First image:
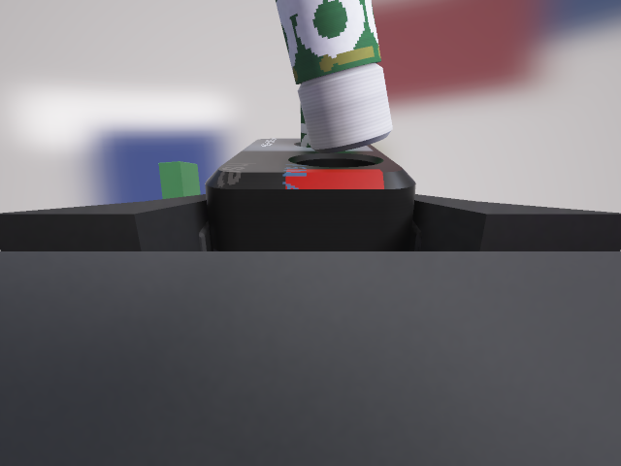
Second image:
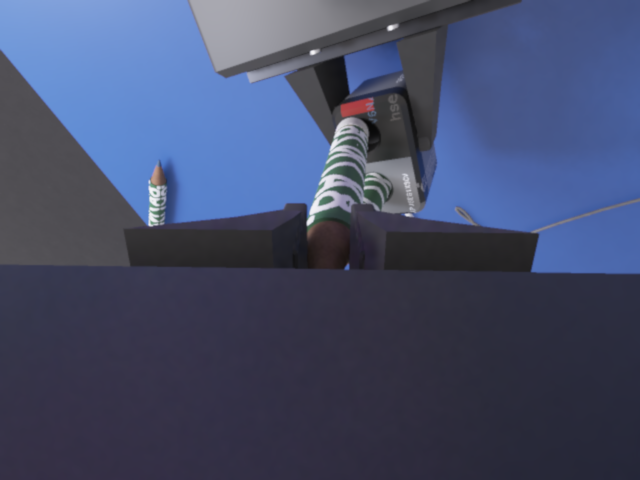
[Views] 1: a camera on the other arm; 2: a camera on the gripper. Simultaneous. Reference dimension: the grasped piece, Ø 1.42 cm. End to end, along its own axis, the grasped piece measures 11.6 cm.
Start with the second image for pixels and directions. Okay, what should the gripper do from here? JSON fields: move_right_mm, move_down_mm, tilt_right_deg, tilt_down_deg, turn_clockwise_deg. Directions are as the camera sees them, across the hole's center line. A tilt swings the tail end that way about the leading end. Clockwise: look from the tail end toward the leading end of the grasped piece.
{"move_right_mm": 3.7, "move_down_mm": 2.6, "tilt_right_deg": -13, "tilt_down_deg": 5, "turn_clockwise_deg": 0}

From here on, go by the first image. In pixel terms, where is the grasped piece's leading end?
(352, 143)

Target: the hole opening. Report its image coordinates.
(335, 159)

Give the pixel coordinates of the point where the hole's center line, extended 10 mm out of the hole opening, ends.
(336, 102)

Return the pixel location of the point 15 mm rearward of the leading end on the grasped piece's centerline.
(333, 50)

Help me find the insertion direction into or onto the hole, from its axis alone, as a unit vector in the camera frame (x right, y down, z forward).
[0.00, 0.94, 0.33]

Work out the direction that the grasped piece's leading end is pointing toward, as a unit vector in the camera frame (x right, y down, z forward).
[0.24, 0.91, 0.33]

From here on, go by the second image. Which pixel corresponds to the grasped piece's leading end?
(352, 133)

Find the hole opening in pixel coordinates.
(361, 137)

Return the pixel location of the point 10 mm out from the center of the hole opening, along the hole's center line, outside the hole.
(355, 145)

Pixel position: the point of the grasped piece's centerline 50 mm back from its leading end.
(343, 177)

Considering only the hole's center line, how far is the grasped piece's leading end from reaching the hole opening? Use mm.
3.3 mm

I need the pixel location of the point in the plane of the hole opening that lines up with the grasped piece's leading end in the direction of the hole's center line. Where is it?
(354, 130)

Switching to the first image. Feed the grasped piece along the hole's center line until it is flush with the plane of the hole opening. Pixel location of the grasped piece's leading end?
(351, 162)

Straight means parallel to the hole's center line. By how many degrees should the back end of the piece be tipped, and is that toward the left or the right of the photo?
14°, toward the right.

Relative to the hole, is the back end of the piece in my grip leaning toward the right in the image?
No
